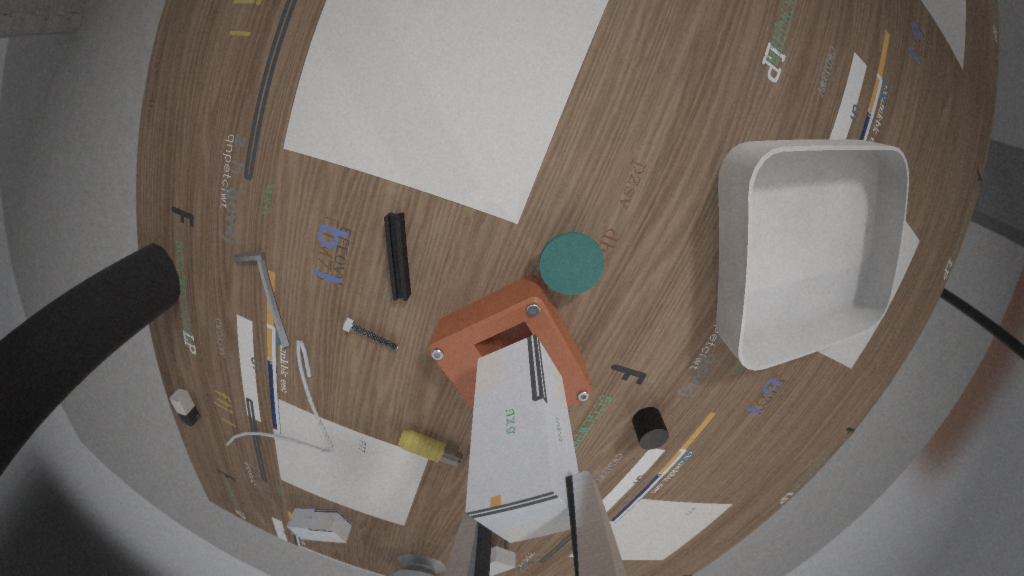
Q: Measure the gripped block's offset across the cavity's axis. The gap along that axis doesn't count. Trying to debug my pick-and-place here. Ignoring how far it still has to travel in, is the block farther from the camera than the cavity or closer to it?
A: Closer
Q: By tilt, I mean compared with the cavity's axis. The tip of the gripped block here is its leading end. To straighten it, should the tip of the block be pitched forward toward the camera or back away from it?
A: The tip should be pitched back away from the camera.
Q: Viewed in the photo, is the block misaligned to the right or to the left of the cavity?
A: Right
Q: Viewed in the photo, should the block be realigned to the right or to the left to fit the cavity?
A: Left
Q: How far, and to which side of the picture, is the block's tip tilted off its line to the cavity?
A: 2° to the left
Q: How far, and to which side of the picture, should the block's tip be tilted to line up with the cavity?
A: 2° to the right
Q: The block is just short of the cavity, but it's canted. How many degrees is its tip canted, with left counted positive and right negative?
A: +2°
